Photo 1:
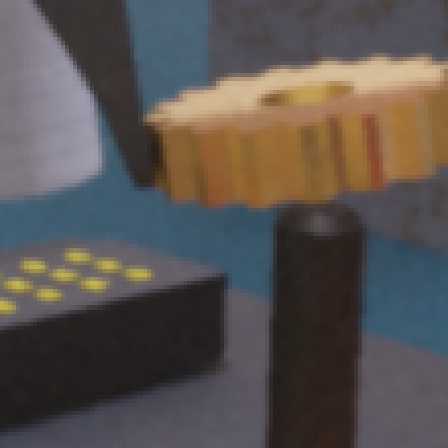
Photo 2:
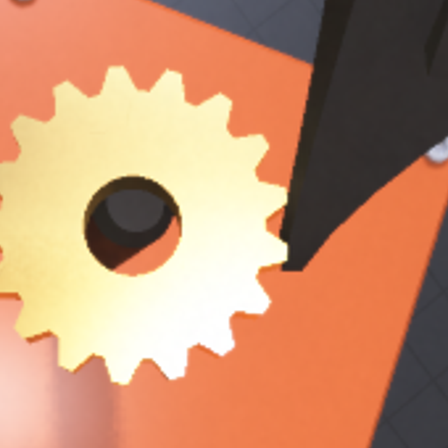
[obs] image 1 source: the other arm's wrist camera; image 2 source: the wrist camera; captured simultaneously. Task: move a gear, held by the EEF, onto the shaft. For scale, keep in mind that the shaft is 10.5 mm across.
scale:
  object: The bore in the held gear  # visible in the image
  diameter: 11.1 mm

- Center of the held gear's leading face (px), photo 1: [315, 165]
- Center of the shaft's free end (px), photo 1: [321, 207]
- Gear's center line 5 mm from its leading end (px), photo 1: [308, 120]
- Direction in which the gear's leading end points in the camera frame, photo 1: [0.14, 0.96, 0.23]
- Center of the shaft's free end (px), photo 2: [135, 202]
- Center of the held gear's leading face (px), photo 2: [132, 237]
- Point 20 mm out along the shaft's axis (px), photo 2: [170, 171]
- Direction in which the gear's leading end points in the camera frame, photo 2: [0.00, -0.06, 1.00]
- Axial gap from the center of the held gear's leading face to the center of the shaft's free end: 5.9 mm
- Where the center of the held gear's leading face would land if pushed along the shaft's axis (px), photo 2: [123, 243]
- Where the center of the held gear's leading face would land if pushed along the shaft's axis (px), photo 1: [312, 217]

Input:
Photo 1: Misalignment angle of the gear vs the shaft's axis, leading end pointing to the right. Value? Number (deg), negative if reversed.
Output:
10

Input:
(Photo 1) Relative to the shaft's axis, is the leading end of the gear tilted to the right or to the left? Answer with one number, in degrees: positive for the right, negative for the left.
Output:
10

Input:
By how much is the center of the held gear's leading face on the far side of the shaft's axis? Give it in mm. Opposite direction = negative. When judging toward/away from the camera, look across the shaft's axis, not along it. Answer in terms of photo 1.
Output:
-5.1

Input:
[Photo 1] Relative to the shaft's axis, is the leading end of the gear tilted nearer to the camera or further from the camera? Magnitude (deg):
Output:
0°

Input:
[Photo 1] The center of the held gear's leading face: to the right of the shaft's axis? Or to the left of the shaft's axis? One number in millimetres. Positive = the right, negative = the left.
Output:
-0.9

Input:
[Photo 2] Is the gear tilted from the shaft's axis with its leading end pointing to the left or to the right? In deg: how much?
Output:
Right, 10°
